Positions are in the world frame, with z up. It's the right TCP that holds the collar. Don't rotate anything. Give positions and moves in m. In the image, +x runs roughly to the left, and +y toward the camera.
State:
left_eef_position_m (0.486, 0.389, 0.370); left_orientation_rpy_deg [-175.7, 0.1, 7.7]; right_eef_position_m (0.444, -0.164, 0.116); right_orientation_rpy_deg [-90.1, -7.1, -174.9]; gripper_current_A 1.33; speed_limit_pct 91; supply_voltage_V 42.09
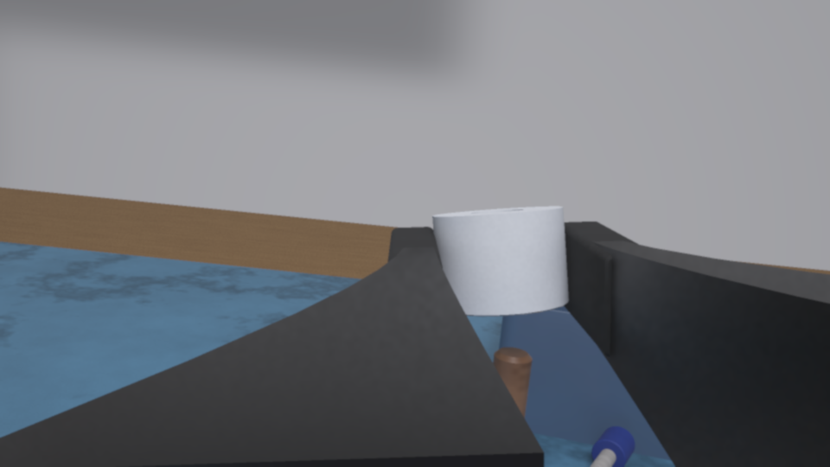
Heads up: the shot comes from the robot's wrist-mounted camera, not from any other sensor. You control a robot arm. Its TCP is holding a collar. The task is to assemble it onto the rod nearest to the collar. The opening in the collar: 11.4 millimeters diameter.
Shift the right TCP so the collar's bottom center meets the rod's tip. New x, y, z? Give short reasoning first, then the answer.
Now at (0.444, -0.164, 0.116)
Move by (-0.003, 0.002, -0.010)
x: 0.444 - 0.003 = 0.441
y: -0.164 + 0.002 = -0.162
z: 0.116 - 0.010 = 0.106
So: (0.441, -0.162, 0.106)
